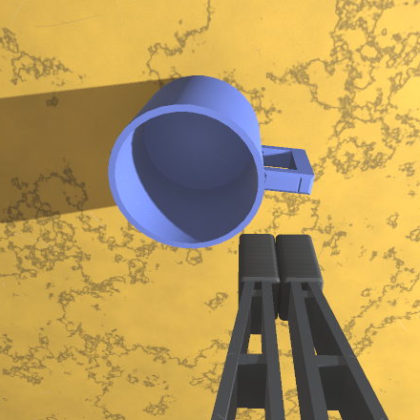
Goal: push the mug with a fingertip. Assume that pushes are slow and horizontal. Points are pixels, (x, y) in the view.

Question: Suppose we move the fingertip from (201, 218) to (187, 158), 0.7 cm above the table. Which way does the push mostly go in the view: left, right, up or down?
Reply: up

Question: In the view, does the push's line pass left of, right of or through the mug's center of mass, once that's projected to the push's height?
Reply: Left of it

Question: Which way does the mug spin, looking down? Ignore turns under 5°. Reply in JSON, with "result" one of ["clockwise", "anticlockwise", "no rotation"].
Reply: {"result": "clockwise"}
